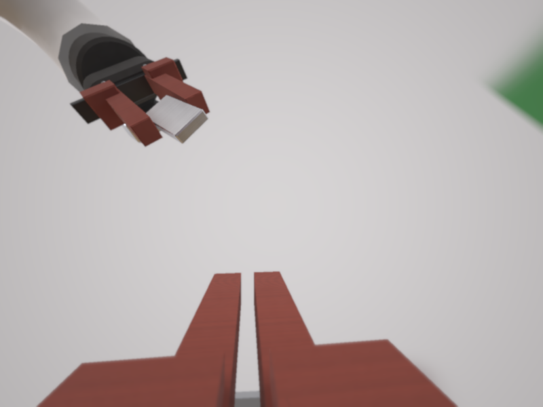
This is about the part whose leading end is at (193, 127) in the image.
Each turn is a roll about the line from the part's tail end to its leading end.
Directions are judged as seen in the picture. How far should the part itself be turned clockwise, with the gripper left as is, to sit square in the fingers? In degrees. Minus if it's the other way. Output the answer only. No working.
+12
